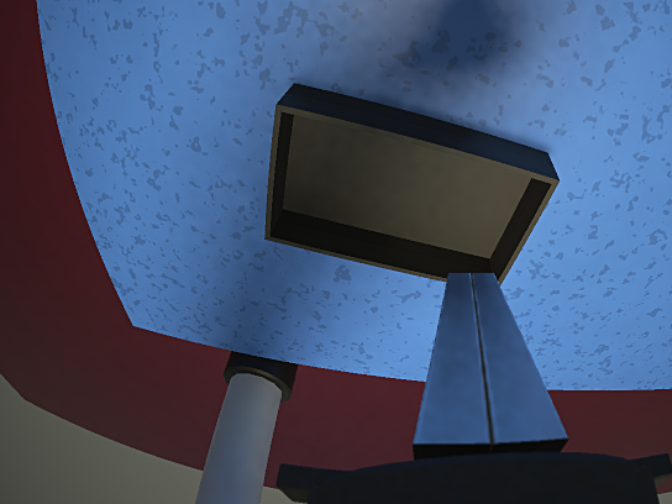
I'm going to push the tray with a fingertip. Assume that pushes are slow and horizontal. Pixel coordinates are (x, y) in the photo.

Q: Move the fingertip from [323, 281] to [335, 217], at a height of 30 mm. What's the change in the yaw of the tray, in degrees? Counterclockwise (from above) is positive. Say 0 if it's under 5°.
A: -17
